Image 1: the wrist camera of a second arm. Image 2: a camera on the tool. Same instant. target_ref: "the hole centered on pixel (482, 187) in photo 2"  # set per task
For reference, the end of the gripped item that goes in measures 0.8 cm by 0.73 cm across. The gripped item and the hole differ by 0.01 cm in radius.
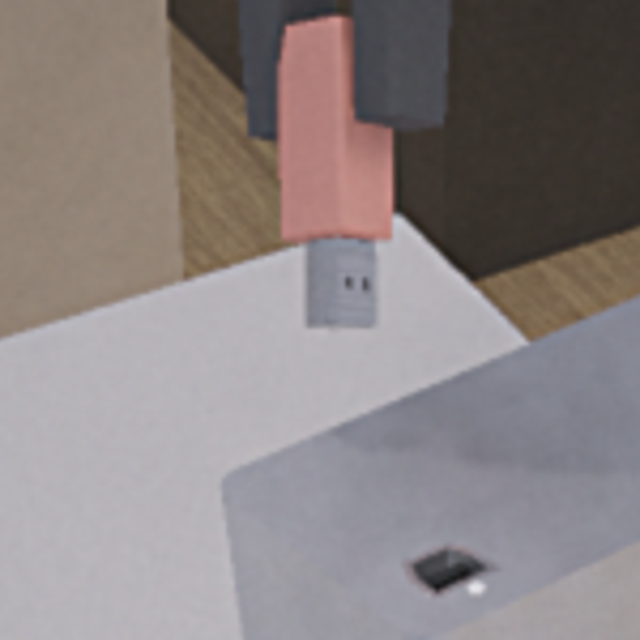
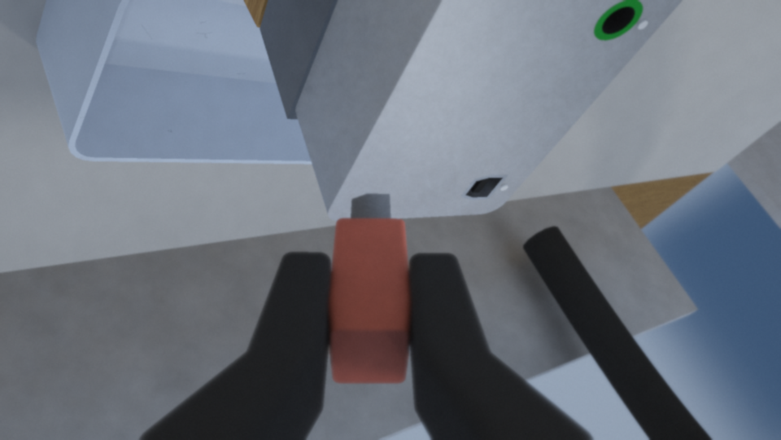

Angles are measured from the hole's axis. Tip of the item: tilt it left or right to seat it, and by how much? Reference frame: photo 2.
Left by 6°
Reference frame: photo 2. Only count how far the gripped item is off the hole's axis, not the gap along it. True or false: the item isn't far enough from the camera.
True
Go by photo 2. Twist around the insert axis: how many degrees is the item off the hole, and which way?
17°, counterclockwise
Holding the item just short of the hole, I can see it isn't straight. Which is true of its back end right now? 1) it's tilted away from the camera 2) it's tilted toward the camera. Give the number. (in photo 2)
2
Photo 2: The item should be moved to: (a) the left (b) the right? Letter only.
b
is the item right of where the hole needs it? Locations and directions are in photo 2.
no
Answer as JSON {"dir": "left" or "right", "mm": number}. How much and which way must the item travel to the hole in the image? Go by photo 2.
{"dir": "right", "mm": 25}
